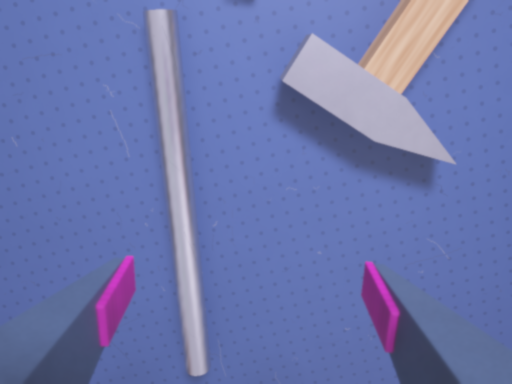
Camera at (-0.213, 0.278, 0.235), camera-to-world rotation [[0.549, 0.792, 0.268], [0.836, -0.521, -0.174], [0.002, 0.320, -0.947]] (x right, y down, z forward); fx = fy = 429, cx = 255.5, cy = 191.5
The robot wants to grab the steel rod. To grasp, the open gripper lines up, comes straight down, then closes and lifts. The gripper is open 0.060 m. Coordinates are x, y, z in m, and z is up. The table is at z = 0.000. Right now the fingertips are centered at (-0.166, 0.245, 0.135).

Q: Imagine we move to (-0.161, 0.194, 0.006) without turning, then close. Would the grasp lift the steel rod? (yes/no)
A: yes

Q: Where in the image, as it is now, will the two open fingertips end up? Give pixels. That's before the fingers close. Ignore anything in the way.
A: (130, 210) and (235, 213)

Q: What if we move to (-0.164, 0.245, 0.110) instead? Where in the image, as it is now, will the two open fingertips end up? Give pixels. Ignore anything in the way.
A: (160, 238) and (347, 243)

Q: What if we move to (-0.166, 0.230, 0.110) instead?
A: (119, 256) and (303, 261)
